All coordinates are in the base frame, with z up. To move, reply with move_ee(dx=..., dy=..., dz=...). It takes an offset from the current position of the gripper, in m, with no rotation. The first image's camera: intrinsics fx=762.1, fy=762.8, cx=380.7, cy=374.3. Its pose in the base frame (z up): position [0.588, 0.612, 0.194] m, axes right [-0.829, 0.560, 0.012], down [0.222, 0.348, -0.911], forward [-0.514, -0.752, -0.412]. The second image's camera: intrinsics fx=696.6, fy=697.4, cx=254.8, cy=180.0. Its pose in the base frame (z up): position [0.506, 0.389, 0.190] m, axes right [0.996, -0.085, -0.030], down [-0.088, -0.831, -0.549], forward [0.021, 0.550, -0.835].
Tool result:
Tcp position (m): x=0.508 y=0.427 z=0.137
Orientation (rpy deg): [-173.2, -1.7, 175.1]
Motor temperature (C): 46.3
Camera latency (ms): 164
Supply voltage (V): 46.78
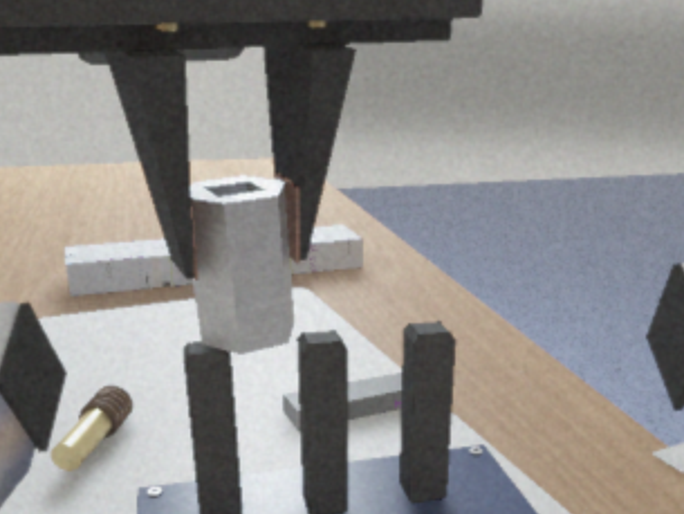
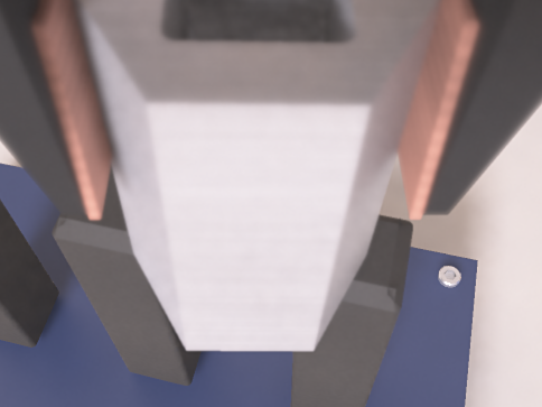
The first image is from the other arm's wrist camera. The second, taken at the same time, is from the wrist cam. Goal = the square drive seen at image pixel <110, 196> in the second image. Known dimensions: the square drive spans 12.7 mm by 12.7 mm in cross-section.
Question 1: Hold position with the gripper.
move_ee(dx=0.000, dy=0.000, dz=0.000)

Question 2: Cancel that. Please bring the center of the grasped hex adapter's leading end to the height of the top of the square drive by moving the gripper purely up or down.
move_ee(dx=0.000, dy=0.000, dz=-0.001)
